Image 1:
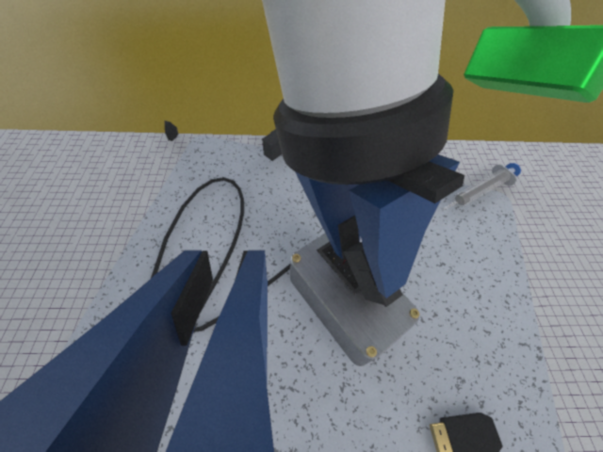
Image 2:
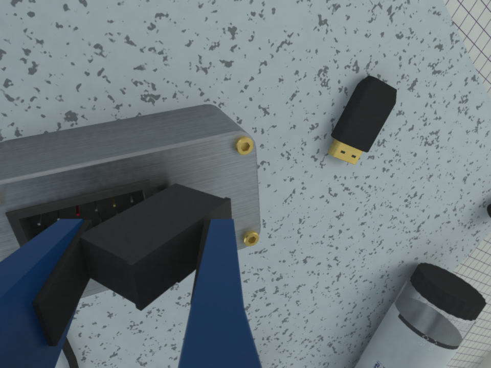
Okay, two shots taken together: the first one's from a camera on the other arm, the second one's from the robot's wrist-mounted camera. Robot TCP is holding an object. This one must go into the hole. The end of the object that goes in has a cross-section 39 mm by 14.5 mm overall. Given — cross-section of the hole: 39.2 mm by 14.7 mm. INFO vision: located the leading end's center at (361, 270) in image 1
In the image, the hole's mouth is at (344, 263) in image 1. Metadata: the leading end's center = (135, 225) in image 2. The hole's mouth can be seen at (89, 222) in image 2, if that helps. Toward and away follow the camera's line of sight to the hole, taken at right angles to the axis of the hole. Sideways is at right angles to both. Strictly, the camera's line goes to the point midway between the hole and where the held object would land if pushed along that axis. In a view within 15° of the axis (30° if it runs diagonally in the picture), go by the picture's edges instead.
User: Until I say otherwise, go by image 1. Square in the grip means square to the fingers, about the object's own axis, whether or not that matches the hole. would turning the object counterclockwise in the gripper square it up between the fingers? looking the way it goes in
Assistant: no
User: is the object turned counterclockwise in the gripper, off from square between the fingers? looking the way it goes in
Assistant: yes
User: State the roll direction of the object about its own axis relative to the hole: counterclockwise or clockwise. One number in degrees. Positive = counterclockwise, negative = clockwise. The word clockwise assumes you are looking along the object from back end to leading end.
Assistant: -3
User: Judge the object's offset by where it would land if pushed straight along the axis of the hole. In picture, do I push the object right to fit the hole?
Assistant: No
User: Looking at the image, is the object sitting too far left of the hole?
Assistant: No
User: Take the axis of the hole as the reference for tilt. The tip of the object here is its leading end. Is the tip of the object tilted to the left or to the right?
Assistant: The tip is tilted to the left.
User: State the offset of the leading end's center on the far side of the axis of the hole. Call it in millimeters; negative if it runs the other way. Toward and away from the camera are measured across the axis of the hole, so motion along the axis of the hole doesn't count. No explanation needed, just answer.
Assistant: -4.8
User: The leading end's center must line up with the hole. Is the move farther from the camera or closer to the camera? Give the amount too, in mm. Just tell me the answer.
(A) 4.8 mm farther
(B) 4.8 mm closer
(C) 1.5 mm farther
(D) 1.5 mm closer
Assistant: A
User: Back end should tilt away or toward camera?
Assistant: away
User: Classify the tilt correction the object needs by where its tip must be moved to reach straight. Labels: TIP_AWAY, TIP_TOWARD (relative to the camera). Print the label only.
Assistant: TIP_TOWARD
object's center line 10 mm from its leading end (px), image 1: (369, 271)
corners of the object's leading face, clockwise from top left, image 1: (342, 251), (358, 241), (379, 289), (365, 299)
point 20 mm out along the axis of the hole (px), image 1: (349, 252)
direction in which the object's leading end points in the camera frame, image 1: [-0.37, 0.07, 0.93]
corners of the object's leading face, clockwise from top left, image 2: (76, 235), (175, 183), (179, 218), (87, 276)
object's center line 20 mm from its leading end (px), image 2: (180, 244)
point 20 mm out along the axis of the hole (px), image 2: (92, 256)
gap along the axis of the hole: 11.6 mm
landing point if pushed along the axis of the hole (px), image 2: (130, 208)
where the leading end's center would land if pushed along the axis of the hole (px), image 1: (358, 276)
